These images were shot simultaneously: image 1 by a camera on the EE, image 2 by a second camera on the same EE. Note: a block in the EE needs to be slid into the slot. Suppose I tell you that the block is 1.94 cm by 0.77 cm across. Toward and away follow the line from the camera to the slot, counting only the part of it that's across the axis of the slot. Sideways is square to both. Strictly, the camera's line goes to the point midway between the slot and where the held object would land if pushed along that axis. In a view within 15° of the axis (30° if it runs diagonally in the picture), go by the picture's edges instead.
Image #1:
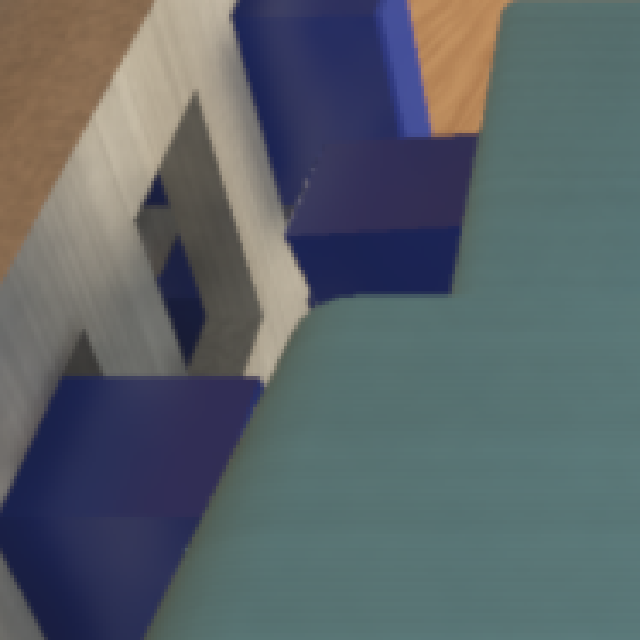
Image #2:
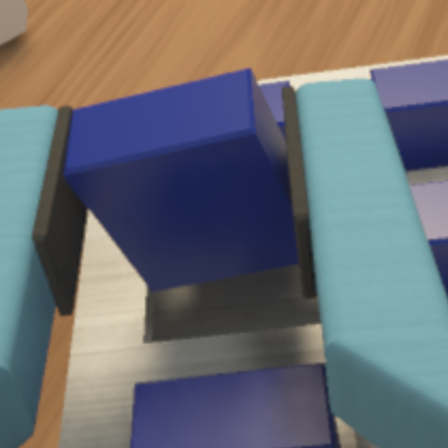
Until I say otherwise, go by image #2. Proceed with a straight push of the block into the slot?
Not yet. Swing the block's back end 9° to the right and 3° further from the camera, pivoting on its leading end. Then slide it straight in.
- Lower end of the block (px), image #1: x=346, y=292
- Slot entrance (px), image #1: x=206, y=274
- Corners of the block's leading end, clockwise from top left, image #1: x=319, y=152, x=400, y=340, x=373, y=427, x=282, y=235
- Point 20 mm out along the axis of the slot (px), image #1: x=502, y=270
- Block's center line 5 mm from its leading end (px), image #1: x=417, y=289
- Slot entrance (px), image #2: x=238, y=286
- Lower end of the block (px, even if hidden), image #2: x=233, y=244
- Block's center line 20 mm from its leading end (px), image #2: x=174, y=146
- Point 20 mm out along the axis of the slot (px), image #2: x=209, y=181
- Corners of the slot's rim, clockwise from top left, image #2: x=148, y=254, x=325, y=232, x=338, y=322, x=142, y=343
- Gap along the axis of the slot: 0.010 m
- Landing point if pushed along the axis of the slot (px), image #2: x=245, y=292
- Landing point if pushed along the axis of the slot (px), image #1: x=205, y=294
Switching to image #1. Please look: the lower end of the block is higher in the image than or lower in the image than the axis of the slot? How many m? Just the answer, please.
Lower, 0.001 m
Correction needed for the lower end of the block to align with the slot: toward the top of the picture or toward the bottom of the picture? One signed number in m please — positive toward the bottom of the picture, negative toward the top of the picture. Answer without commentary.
-0.001
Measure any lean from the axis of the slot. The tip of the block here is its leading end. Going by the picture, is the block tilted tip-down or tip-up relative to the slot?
tip-down
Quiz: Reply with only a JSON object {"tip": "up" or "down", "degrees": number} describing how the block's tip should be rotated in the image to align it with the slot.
{"tip": "up", "degrees": 2}
